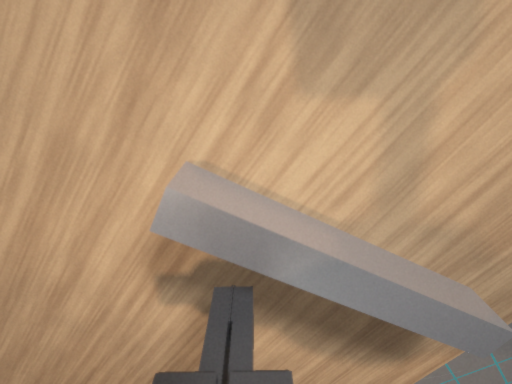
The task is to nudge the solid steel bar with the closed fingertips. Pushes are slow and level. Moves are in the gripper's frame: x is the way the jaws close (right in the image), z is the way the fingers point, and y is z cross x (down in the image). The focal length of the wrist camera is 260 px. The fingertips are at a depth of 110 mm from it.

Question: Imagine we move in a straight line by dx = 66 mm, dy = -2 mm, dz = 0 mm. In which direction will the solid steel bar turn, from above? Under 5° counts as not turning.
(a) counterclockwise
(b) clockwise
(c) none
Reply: a

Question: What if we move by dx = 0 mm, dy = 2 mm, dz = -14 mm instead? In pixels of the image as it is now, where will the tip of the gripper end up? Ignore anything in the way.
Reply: (232, 331)

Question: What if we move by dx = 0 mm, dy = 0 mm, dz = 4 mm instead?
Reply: (235, 292)

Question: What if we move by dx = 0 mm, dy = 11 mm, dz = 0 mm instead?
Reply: (236, 318)

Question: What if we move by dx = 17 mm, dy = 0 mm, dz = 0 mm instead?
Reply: (273, 299)

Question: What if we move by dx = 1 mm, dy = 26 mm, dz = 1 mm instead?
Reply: (239, 338)
